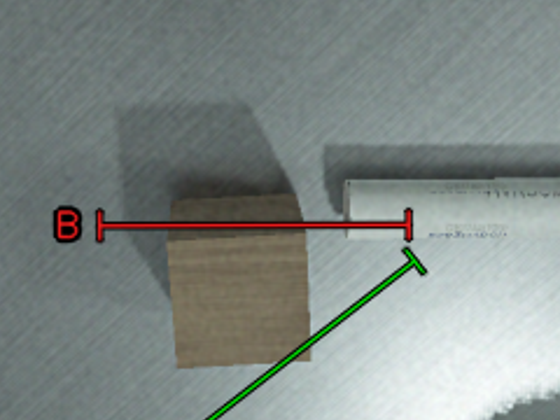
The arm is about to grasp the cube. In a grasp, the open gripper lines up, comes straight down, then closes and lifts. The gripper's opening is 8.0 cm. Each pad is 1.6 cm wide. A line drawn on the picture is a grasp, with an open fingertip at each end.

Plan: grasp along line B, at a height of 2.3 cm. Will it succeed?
Yes
